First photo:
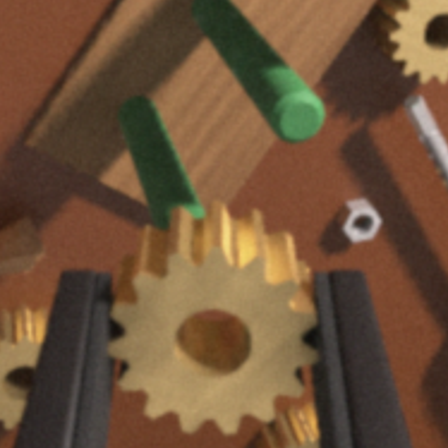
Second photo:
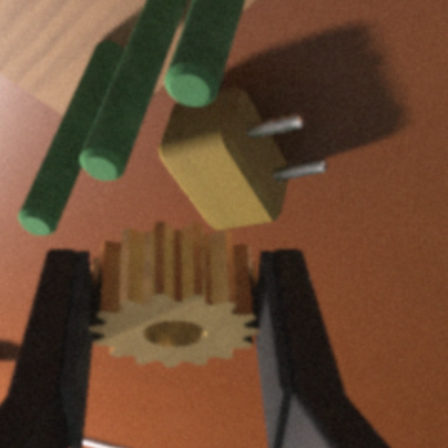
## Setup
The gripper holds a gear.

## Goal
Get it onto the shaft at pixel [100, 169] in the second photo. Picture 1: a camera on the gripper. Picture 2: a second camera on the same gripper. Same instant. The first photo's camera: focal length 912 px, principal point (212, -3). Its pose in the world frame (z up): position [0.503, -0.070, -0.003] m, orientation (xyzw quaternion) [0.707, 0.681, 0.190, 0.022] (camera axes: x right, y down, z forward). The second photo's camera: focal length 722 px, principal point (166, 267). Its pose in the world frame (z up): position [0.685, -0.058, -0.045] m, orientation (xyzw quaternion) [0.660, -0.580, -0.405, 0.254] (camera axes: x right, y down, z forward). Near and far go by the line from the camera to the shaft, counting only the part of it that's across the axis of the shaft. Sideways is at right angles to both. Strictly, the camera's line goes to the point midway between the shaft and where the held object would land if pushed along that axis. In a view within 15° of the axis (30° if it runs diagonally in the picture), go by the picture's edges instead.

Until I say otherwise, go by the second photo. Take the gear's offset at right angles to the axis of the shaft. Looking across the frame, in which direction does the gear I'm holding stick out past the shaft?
To the right.

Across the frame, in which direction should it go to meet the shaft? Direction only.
left

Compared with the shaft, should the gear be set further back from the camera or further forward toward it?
Further back

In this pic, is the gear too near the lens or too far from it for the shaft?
Too near

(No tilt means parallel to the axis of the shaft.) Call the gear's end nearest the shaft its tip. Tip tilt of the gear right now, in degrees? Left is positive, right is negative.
+14°

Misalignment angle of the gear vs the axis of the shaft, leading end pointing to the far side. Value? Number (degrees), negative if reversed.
0
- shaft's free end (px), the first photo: (300, 121)
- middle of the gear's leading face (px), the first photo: (213, 289)
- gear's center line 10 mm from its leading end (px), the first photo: (213, 330)
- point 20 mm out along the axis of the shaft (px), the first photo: (342, 175)
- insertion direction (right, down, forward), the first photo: [-0.24, -0.29, 0.93]
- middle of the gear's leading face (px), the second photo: (173, 266)
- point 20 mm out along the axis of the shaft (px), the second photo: (70, 244)
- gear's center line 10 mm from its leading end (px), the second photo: (174, 318)
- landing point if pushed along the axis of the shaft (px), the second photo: (207, 150)
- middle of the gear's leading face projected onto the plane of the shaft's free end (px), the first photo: (174, 195)

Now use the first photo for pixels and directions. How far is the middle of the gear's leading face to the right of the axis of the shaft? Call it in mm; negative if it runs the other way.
-25

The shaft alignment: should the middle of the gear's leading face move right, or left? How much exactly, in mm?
right, 25 mm
